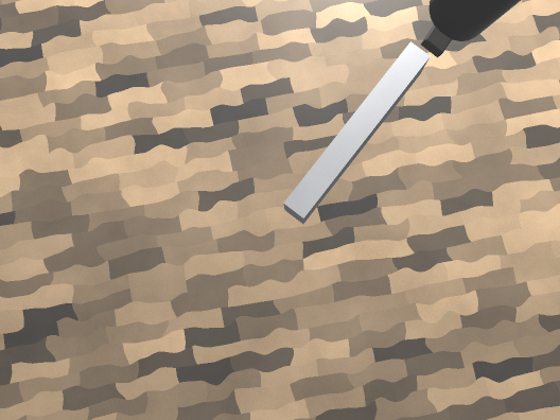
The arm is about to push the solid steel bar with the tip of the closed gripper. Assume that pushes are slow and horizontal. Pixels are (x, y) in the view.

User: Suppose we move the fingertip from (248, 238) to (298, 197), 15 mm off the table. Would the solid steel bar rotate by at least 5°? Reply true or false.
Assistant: false
